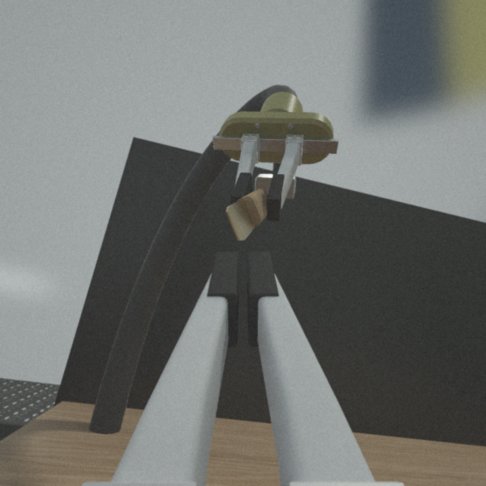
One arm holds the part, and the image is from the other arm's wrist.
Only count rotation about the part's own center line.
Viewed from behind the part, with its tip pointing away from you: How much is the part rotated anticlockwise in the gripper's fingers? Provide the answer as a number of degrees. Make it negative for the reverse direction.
-25.6

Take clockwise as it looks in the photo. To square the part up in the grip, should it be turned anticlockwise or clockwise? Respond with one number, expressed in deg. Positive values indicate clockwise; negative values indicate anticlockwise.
25.6
